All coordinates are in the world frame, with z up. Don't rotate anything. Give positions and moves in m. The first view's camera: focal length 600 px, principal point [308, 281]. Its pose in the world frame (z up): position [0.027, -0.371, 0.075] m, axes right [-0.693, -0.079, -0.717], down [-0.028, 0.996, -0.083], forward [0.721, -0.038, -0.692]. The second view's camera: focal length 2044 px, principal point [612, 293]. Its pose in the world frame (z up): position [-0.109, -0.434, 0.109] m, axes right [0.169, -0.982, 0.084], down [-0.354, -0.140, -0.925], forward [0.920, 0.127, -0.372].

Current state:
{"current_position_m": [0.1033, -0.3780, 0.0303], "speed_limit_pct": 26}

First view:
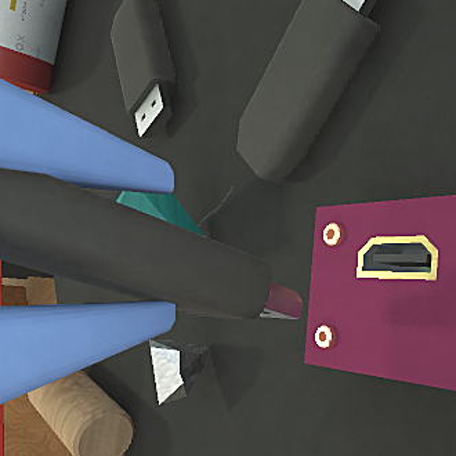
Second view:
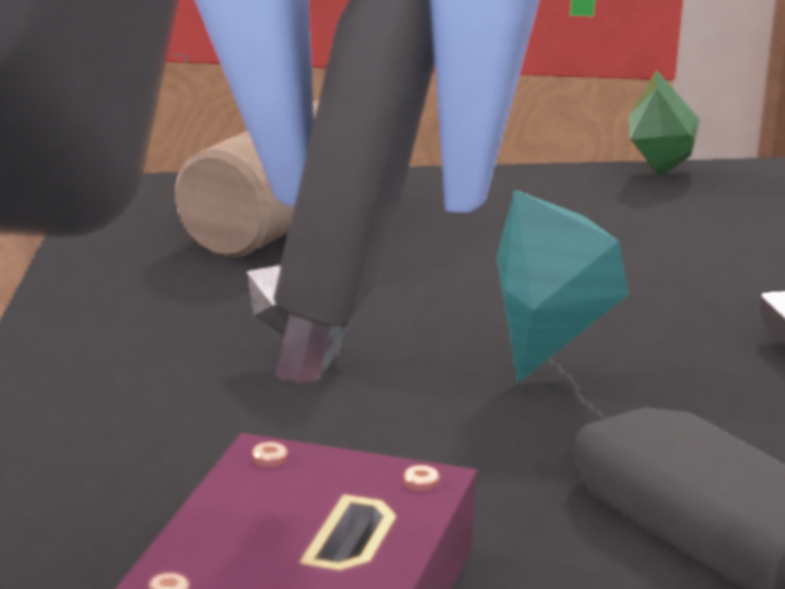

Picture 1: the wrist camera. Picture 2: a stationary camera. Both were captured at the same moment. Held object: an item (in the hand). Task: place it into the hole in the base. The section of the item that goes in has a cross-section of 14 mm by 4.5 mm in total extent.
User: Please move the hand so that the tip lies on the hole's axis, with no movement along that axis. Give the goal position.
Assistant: [0.0904, -0.3874, 0.0303]

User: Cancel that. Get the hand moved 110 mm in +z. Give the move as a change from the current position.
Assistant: [0.0000, 0.0000, 0.1100]
